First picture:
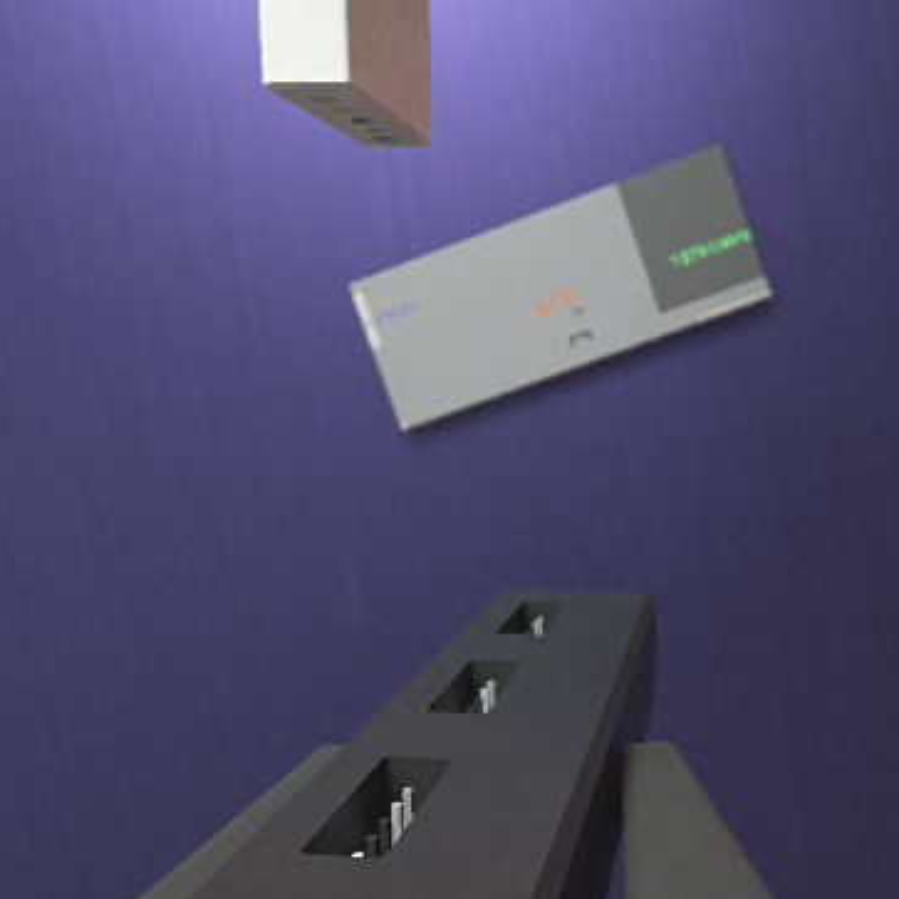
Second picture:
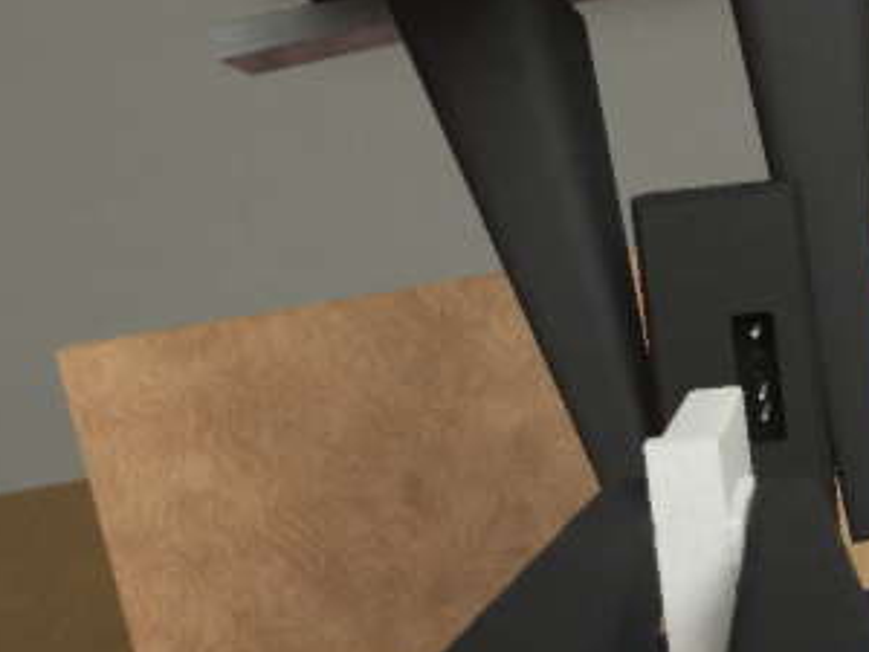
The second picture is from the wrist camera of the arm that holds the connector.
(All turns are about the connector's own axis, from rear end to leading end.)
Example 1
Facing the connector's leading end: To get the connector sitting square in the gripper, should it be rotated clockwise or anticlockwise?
Anticlockwise

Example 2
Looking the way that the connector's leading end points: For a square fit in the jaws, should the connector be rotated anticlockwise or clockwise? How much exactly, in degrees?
Clockwise, 5 degrees
